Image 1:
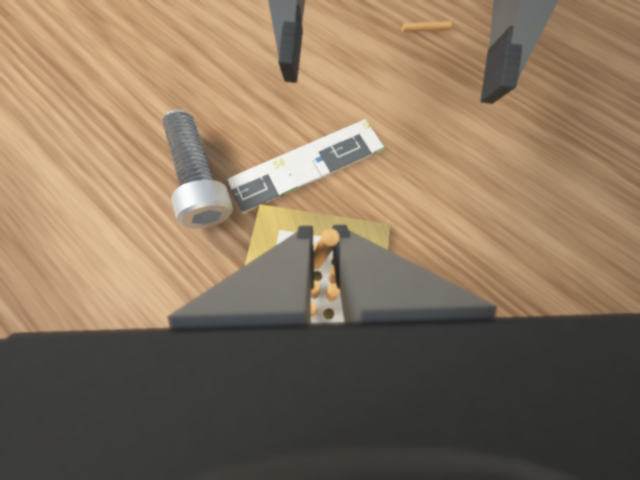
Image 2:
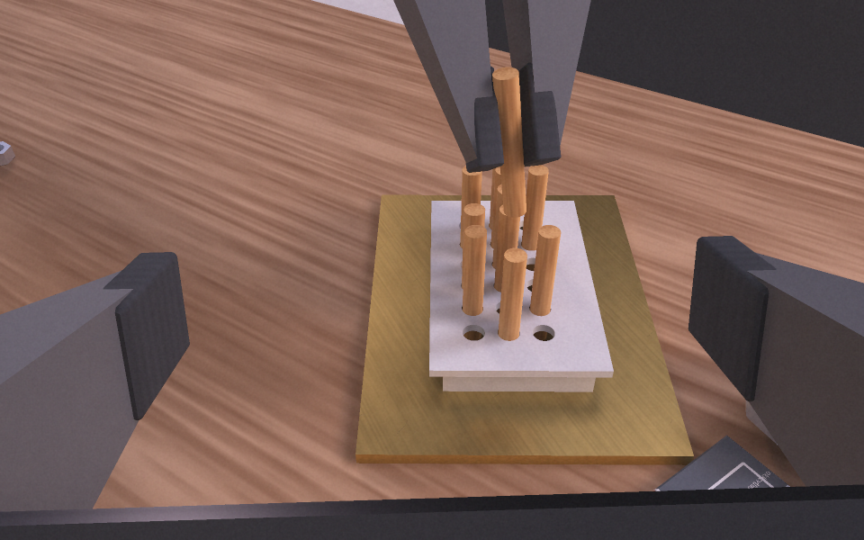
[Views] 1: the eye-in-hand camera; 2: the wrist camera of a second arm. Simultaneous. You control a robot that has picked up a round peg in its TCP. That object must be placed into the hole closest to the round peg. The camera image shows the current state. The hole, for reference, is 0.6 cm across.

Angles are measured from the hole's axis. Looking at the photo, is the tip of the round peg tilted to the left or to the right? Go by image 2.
To the right.
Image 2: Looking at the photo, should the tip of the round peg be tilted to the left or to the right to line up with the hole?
To the left.
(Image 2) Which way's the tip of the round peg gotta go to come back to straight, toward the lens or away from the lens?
Toward
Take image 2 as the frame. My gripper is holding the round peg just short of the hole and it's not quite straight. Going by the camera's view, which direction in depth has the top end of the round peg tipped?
Toward the camera
